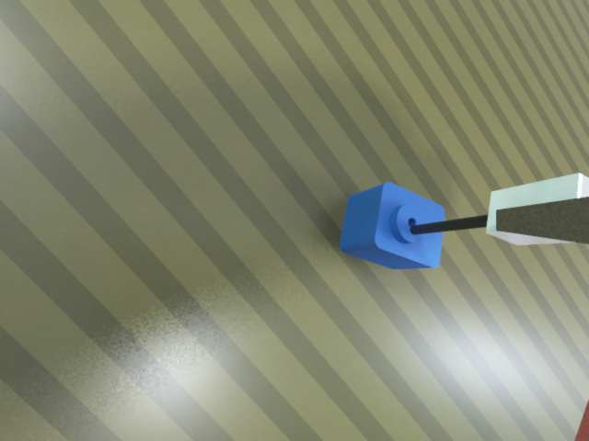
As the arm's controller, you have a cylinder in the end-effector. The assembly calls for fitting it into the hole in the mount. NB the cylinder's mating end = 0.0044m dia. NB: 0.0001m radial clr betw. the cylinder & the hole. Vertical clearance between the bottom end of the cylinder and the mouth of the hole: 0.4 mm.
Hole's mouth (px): [412, 222]
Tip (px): [413, 230]
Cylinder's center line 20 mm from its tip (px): [448, 225]
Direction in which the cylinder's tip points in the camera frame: [-0.36, 0.11, 0.93]
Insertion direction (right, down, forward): [-0.44, 0.15, 0.88]
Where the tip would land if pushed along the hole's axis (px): [413, 230]

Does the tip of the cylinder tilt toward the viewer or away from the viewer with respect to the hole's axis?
Away

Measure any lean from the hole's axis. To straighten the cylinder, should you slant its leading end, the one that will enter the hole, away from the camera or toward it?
toward

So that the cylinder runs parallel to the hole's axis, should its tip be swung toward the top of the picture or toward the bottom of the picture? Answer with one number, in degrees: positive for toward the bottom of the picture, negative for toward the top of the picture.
2

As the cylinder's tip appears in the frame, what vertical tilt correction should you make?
Tip tilted down
